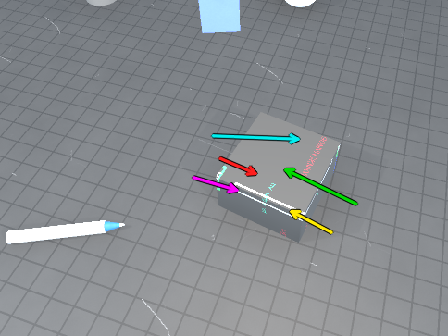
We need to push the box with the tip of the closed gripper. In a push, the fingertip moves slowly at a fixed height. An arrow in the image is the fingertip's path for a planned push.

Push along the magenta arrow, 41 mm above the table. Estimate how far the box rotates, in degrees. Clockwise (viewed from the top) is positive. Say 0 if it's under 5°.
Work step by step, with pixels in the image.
The push goes from [193, 177] to [236, 190].
In the image, it goes mostly right.
The center of mass is at [278, 174]. Projected to the push's height, it's at [279, 163].
The push's line passes below the center of mass.
Pushing right, below the center of mass, turns it counterclockwise.
Answer: -19
